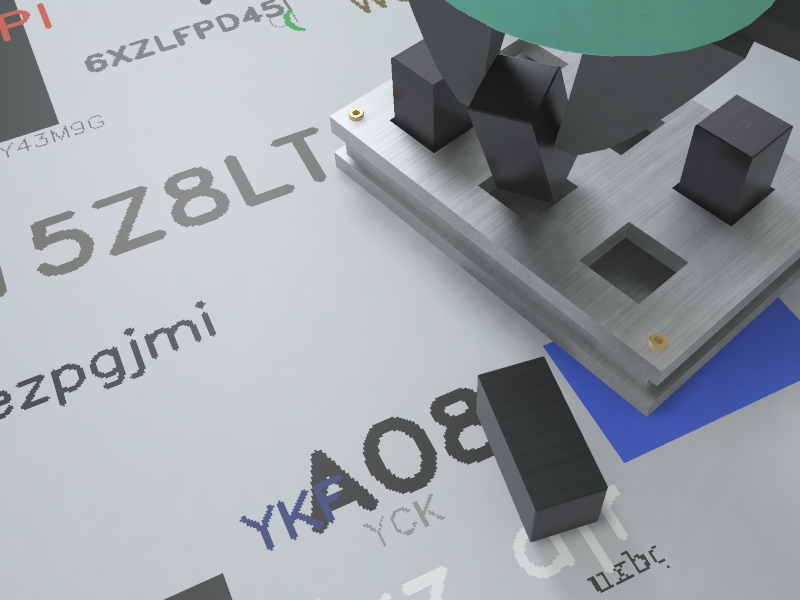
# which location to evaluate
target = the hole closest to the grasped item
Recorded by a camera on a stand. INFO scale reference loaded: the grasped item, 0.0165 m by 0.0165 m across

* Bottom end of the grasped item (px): (538, 170)
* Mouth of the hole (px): (527, 186)
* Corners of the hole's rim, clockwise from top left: (477, 185), (526, 151), (578, 186), (529, 223)
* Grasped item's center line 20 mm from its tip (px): (525, 126)
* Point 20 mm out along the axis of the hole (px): (533, 129)
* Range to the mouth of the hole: 25.1 cm
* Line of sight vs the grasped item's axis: 34°
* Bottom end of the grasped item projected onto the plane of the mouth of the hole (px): (537, 179)
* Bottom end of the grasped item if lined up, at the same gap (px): (528, 177)
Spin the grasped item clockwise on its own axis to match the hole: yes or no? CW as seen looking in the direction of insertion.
Yes
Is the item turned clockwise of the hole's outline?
No.
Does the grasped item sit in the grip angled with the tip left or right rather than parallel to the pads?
Right
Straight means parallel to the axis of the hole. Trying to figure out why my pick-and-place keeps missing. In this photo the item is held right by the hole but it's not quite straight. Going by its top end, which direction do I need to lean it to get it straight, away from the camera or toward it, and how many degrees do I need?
Away from the camera, 14°
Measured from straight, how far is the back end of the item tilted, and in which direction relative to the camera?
14°, toward the camera
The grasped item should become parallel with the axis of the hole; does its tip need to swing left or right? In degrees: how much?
Left, 12°
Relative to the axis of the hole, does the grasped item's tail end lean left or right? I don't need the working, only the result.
Left
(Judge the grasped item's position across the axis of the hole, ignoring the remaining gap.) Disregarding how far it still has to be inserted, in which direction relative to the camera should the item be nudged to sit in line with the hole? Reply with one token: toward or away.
toward
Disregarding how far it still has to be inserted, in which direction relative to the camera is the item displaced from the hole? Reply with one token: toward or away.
away
